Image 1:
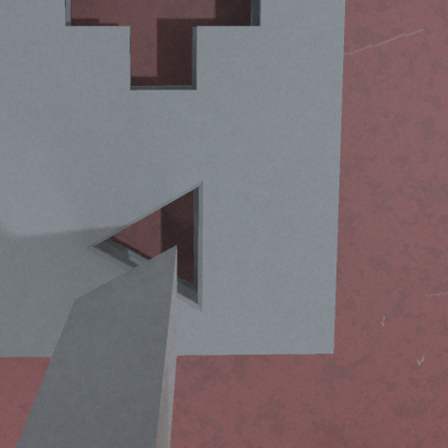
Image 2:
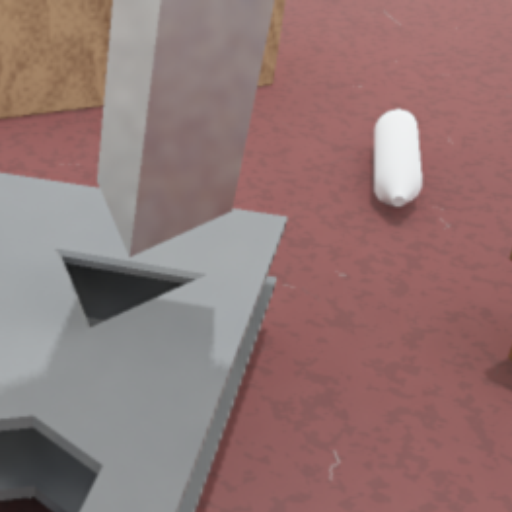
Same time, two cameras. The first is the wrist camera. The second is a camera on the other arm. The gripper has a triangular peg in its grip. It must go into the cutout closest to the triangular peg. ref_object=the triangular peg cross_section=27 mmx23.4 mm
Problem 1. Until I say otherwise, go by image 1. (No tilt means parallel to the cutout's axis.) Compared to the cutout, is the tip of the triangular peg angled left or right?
Right.

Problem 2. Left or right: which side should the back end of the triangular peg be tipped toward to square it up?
Right

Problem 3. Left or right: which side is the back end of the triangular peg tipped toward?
Left

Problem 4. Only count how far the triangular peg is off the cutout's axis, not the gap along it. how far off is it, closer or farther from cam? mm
farther, 7.4 mm

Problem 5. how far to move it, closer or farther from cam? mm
closer, 7.4 mm

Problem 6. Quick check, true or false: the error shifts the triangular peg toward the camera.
False

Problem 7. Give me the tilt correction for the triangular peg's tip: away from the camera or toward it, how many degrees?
Away from the camera, 4°

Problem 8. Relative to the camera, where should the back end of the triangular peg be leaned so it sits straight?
Toward the camera

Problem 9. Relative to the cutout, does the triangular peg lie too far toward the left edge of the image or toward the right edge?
It lies too far toward the left edge.
